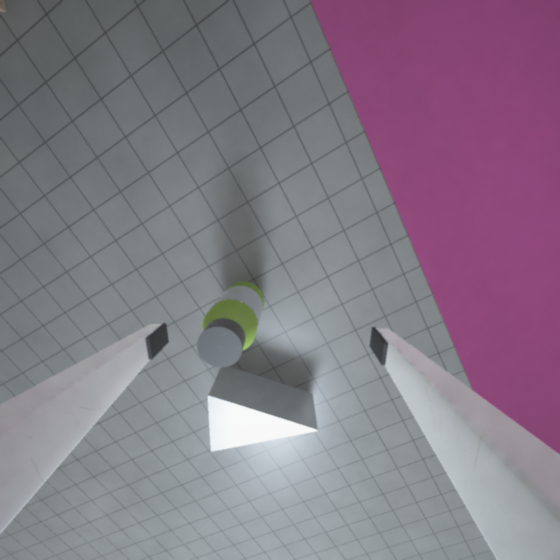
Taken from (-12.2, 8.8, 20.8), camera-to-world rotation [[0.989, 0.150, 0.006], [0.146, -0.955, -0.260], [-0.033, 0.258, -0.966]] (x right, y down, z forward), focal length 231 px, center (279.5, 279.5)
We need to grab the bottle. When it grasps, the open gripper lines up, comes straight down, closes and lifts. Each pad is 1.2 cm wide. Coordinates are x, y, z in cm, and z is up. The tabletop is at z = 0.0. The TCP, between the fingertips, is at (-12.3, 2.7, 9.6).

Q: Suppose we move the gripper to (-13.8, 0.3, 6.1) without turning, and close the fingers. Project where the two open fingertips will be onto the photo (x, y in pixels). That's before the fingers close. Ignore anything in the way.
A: (171, 336) and (324, 339)

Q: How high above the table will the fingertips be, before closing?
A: 6.1 cm

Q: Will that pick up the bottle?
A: Yes
